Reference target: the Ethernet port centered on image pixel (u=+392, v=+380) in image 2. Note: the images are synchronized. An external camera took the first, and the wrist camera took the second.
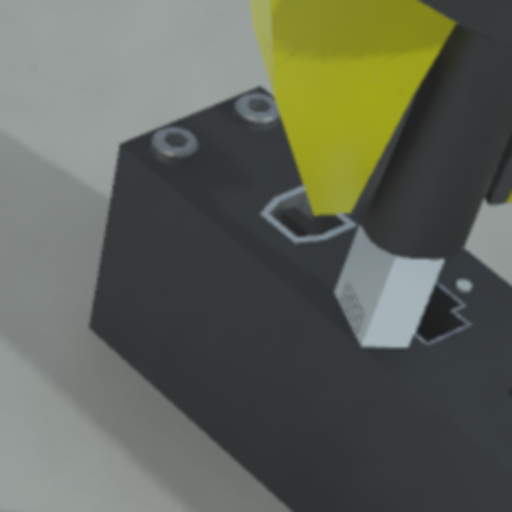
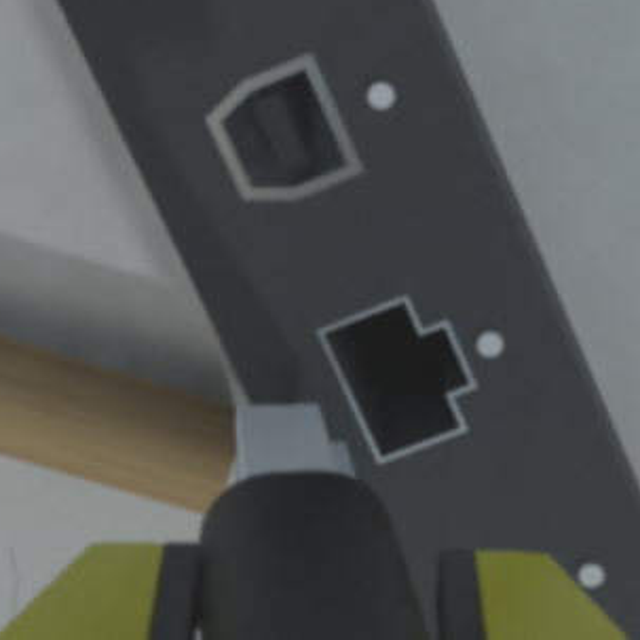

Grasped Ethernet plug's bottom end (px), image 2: x=276, y=471
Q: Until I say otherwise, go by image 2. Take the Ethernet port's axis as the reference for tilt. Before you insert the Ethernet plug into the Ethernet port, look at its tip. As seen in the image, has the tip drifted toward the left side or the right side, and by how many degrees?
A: The left side, 8 degrees
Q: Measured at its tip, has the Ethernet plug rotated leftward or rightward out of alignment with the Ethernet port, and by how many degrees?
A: Leftward, 8°
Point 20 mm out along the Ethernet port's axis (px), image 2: x=398, y=506
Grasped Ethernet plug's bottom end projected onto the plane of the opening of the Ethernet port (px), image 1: x=364, y=344
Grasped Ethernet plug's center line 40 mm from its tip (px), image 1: x=471, y=60
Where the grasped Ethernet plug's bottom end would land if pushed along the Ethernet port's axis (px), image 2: x=279, y=447
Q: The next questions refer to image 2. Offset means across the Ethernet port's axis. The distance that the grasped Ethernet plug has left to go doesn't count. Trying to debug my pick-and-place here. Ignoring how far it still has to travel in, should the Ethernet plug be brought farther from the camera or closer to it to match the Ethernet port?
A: Closer
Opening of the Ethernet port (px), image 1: x=416, y=308
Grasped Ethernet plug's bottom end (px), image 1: x=370, y=321
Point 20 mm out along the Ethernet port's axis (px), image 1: x=448, y=190
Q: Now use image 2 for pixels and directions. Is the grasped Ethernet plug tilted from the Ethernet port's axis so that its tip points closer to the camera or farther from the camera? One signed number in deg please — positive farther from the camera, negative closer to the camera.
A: +3
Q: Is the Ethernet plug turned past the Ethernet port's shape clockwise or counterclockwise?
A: clockwise
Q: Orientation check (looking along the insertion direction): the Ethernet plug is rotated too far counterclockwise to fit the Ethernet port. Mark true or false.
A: False
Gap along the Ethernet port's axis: 4 mm
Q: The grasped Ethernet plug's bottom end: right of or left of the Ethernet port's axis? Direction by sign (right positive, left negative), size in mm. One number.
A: -9
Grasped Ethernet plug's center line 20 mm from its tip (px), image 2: x=301, y=602
